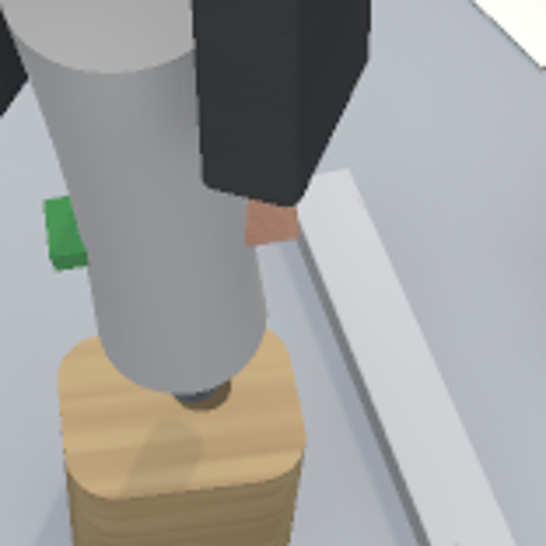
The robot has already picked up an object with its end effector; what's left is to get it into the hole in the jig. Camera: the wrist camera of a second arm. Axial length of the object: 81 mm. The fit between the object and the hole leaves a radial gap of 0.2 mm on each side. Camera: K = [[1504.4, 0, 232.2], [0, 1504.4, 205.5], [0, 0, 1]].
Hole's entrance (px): (201, 384)
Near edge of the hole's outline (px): (200, 410)
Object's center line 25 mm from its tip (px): (176, 286)
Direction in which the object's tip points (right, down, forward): [0.05, 0.51, 0.86]
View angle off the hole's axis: 32°
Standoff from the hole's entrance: 6.2 mm
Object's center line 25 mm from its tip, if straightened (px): (197, 262)
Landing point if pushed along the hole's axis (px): (192, 401)

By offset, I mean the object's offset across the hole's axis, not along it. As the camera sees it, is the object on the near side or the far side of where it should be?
the near side

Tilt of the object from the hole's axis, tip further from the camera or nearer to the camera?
Further

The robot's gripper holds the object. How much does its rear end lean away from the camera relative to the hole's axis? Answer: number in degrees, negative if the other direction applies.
-8
